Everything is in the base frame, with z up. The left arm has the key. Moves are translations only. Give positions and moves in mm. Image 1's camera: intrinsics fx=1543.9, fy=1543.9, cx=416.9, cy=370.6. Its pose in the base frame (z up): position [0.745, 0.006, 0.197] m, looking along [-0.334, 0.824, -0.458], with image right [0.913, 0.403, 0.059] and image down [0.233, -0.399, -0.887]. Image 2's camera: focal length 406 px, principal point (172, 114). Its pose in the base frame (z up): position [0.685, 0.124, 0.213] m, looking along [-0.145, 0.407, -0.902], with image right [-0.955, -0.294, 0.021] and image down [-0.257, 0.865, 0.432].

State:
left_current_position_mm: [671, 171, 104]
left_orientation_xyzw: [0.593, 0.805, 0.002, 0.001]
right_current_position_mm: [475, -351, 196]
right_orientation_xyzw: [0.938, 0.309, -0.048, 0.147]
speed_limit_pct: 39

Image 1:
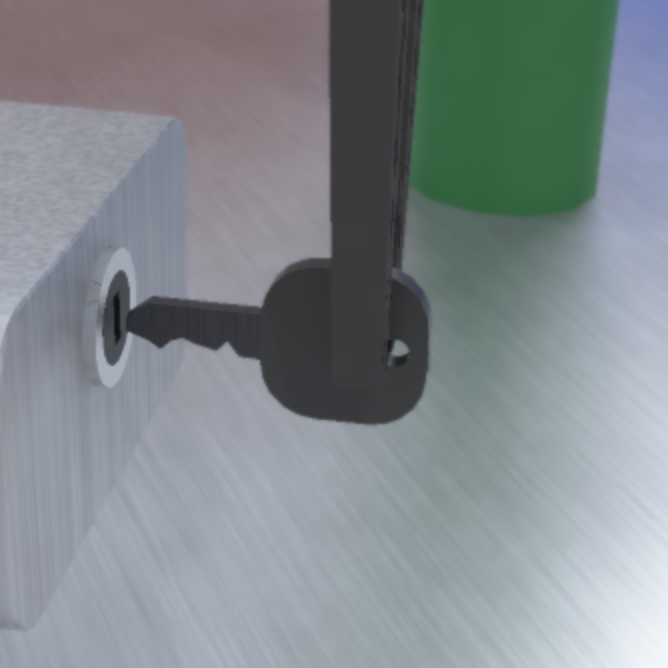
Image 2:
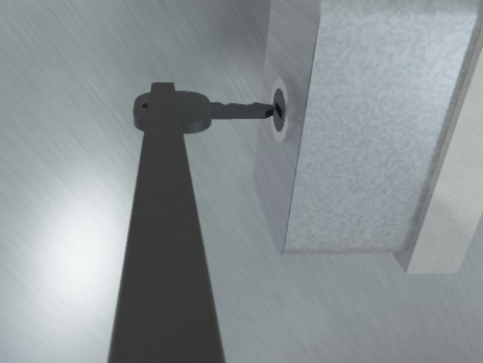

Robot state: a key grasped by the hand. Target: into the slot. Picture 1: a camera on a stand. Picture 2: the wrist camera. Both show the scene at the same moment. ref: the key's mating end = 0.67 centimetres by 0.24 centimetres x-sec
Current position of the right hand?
[475, -351, 196]
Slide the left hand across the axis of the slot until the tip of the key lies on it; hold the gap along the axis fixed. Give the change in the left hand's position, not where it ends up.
[0, 0, 0]
